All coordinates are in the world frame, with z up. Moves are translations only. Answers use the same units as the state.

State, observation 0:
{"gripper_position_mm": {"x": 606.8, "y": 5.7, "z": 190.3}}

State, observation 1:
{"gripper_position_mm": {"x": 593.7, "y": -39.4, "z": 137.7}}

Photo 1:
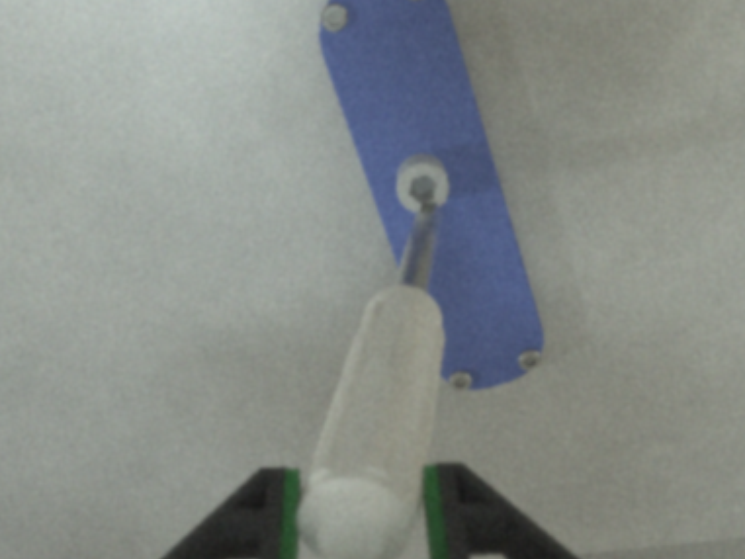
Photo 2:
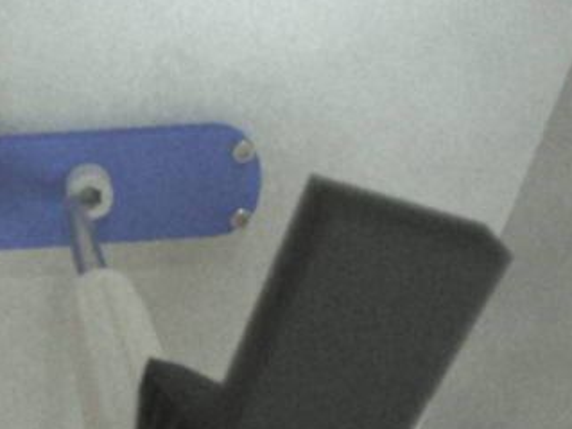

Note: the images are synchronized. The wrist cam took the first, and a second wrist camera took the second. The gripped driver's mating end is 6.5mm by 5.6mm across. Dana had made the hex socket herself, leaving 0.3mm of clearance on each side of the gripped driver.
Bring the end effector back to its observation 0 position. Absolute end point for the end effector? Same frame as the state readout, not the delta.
{"x": 606.8, "y": 5.7, "z": 190.3}
